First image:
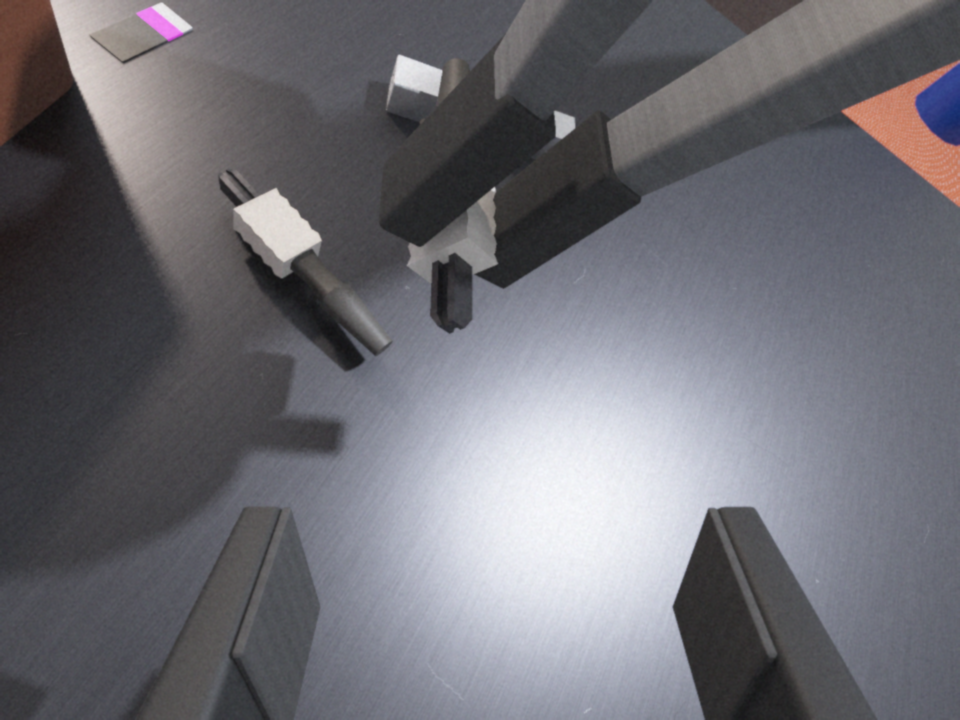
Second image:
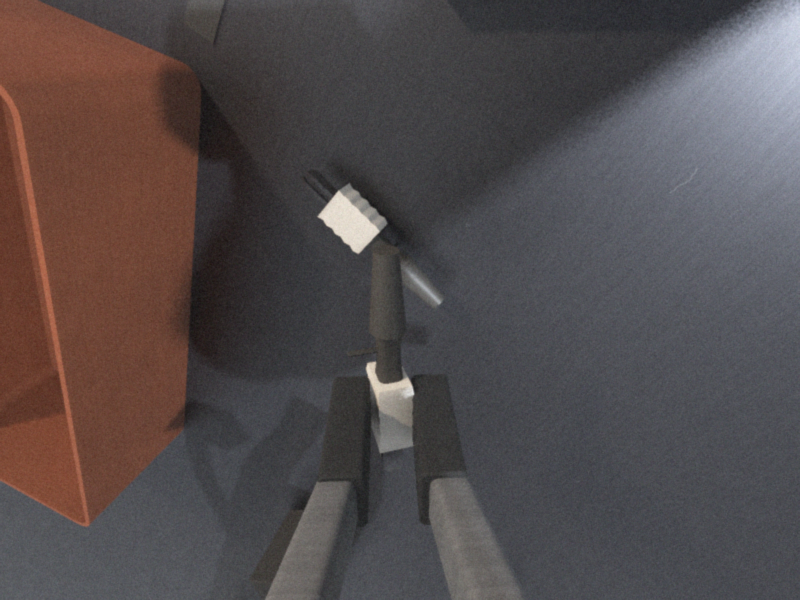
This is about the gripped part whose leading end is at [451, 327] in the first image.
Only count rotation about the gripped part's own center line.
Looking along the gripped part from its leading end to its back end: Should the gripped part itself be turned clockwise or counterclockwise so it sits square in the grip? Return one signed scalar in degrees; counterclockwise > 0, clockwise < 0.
+14
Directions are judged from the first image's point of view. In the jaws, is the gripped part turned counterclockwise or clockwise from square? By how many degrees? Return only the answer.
clockwise, 14°
